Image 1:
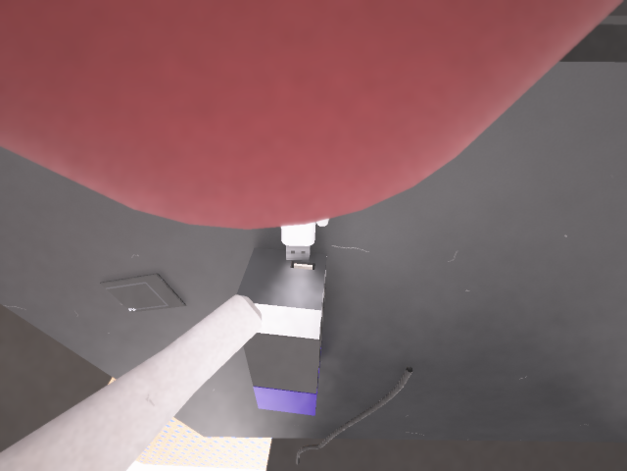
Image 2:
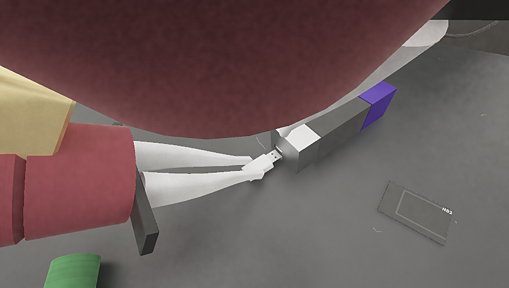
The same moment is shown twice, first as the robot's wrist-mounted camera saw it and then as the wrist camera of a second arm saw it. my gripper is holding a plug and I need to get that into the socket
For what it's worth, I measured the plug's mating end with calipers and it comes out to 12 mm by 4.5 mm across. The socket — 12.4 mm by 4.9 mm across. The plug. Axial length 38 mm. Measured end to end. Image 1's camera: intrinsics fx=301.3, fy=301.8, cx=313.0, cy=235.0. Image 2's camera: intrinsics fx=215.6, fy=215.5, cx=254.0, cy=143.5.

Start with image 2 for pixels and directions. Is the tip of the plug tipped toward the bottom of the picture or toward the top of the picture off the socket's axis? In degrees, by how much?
0°
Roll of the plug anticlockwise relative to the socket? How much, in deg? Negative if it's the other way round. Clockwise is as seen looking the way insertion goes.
7
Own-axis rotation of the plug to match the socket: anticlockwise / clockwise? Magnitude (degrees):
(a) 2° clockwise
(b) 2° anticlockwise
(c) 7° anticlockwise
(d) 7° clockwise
d
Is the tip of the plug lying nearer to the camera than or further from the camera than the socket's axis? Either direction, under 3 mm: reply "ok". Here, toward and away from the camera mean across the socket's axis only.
ok
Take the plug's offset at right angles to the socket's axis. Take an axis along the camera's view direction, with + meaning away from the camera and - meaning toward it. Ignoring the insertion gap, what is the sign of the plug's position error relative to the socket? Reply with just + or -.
+
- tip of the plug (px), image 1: [298, 257]
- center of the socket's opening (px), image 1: [303, 265]
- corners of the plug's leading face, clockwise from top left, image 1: [286, 254], [309, 254], [309, 260], [286, 260]
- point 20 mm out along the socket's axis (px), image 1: [303, 235]
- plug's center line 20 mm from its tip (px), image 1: [298, 227]
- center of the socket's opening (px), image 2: [278, 149]
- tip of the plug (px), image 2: [278, 154]
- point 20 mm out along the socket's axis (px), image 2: [261, 159]
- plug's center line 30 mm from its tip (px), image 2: [253, 170]
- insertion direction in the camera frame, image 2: [0.83, -0.49, 0.28]
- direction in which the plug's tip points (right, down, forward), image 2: [0.83, -0.49, 0.26]
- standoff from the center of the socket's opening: 1.7 mm
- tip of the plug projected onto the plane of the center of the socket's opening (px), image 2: [280, 153]
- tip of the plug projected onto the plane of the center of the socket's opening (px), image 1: [298, 259]
